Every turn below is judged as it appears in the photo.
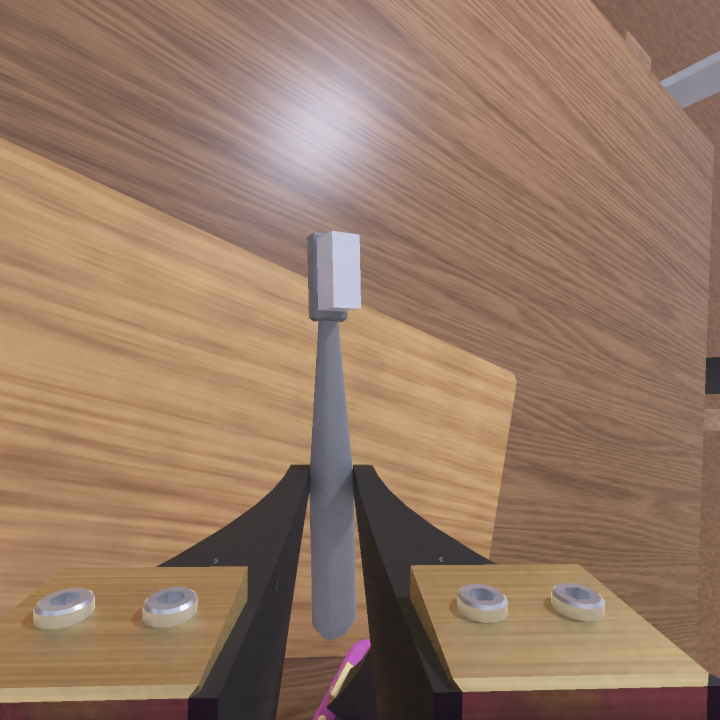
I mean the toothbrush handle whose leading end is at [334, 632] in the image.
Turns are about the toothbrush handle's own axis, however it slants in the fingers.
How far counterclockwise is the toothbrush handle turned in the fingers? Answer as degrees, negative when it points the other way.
30
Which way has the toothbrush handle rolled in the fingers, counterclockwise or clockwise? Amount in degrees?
counterclockwise, 30°
